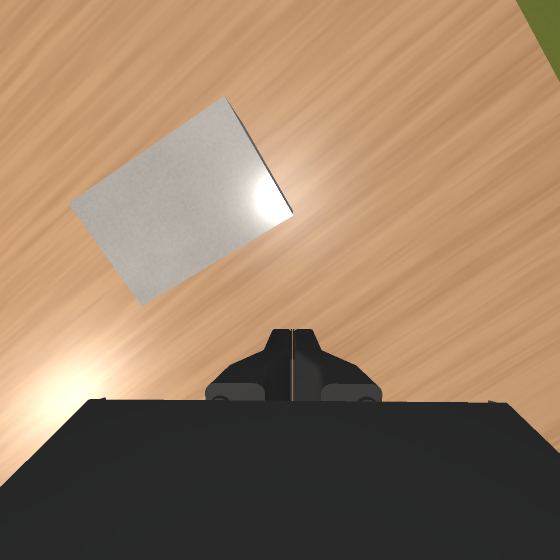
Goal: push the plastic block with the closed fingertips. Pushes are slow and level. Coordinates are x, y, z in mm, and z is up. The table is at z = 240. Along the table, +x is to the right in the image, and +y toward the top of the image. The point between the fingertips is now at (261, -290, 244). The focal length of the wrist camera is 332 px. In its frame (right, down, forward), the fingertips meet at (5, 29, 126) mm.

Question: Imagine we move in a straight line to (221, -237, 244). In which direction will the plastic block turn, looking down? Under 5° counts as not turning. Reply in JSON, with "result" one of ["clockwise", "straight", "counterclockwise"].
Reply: {"result": "clockwise"}

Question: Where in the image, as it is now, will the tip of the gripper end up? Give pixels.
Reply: (177, 216)

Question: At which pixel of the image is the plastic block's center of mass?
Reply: (196, 207)
